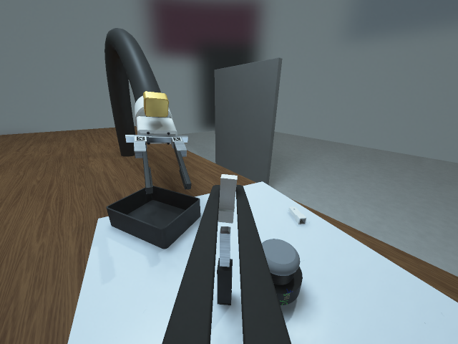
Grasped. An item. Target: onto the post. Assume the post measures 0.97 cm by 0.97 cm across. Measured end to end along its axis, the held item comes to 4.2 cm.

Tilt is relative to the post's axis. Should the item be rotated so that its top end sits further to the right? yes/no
no
